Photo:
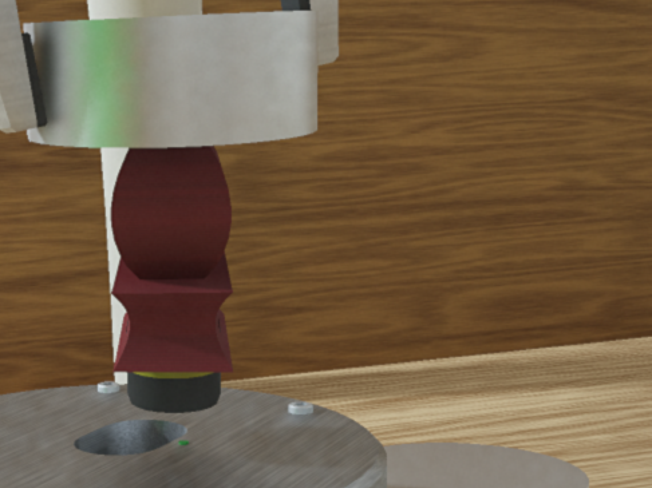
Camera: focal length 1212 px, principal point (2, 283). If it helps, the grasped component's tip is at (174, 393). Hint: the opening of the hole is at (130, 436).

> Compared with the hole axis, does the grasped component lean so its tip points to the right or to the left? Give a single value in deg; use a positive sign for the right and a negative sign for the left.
-1
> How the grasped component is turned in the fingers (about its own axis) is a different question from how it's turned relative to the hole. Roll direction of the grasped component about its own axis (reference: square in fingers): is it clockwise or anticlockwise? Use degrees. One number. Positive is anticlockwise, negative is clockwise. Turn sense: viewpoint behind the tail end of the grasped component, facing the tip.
-31
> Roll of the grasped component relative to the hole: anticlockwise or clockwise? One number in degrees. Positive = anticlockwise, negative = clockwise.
+28
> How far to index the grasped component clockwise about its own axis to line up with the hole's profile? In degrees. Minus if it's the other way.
+28
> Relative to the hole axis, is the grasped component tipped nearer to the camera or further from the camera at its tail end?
nearer
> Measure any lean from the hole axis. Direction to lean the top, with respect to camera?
Away from the camera.
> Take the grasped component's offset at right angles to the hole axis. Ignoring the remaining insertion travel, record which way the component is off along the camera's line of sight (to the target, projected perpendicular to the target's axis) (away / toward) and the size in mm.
Toward, 4.7 mm
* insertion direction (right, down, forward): [0.05, 0.99, 0.14]
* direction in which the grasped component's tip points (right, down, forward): [0.04, 0.98, 0.20]
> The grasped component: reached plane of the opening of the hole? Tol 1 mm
no
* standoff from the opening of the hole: 0.0099 m
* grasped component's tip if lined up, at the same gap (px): (129, 388)
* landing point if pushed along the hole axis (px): (175, 442)
